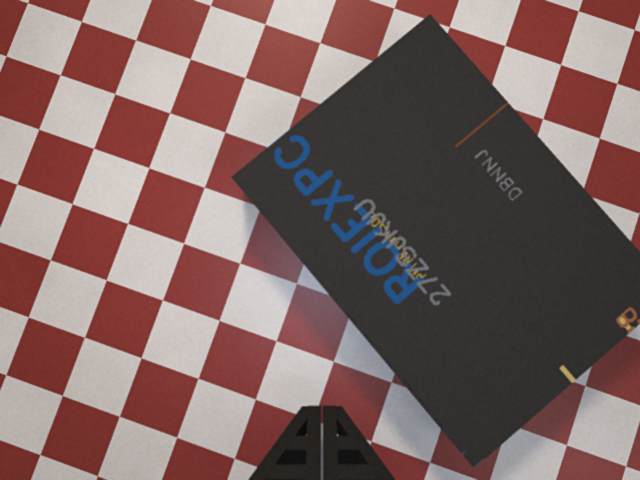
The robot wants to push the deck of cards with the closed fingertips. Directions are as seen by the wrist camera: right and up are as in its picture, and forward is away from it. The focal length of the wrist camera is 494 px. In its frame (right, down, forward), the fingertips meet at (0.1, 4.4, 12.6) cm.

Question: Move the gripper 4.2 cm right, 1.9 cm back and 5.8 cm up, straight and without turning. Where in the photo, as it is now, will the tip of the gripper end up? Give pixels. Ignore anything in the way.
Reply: (518, 175)

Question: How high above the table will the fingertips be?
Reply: 3.4 cm

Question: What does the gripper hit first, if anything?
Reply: The deck of cards

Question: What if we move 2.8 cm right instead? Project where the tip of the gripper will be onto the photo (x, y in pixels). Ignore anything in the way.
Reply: (430, 412)

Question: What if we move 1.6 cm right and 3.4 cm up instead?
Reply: (385, 278)

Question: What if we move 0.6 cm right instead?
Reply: (345, 412)
